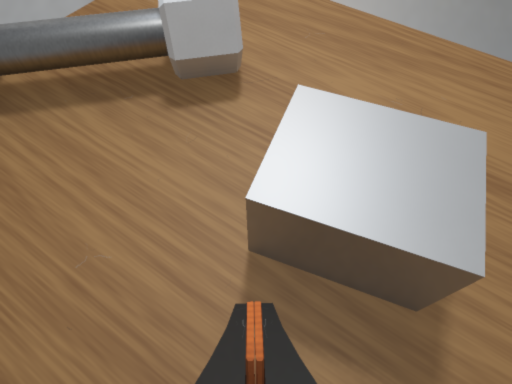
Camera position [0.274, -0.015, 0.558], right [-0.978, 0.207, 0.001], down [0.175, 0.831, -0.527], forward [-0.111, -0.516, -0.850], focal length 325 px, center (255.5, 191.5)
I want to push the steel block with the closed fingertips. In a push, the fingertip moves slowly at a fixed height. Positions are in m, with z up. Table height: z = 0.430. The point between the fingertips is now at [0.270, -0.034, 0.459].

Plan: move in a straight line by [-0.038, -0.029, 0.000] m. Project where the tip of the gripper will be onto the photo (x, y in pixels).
[344, 207]

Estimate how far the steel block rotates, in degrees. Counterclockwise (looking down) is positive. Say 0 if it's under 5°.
0
